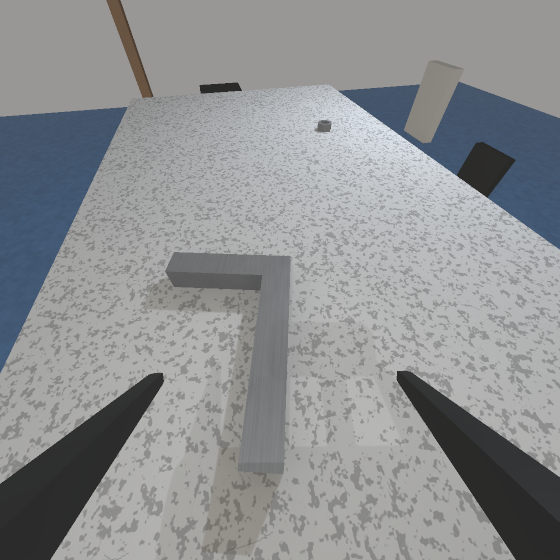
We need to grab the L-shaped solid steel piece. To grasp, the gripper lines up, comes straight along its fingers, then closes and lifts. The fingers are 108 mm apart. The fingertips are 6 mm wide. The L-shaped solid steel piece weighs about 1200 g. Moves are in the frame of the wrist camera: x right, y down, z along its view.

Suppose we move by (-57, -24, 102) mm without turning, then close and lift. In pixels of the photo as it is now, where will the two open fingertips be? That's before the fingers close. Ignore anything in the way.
(156, 304) and (277, 302)

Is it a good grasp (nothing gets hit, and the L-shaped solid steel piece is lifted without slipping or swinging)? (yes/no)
no

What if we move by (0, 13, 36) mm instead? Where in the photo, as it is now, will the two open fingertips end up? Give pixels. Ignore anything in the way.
(192, 374) and (367, 372)

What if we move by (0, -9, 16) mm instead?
(178, 347) and (381, 345)

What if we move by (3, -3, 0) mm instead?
(169, 371) and (402, 369)

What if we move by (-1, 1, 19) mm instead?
(179, 364) and (377, 362)

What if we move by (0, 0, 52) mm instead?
(200, 346) and (359, 344)

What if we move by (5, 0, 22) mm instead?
(192, 360) and (386, 359)

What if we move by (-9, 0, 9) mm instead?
(153, 370) and (369, 368)

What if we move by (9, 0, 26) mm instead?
(200, 358) and (389, 357)
